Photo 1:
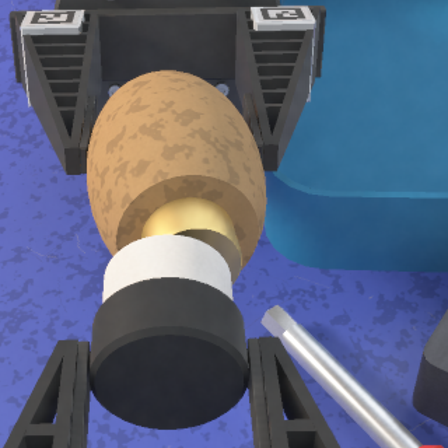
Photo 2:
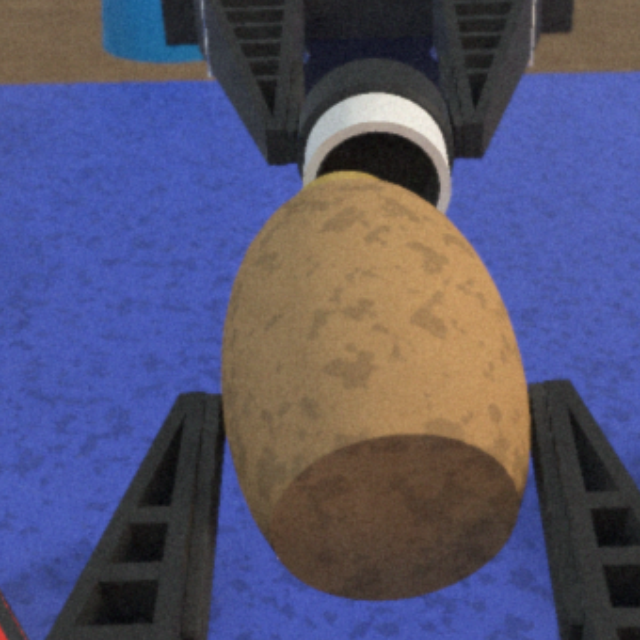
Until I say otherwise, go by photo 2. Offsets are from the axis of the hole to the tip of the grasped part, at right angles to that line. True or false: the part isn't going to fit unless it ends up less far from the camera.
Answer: True

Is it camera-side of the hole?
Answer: No.

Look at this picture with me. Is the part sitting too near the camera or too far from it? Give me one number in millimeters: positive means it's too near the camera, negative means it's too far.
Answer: -2.1 mm

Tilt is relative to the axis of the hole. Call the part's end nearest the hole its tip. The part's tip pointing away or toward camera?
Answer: toward

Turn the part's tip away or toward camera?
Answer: away

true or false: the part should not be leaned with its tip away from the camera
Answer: false

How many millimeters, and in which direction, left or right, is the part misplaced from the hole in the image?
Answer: 5.2 mm, left

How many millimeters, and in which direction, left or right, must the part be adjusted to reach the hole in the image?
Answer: 5.2 mm, right

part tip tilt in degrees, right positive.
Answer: -6

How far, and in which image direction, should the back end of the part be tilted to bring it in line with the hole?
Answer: 6° to the left
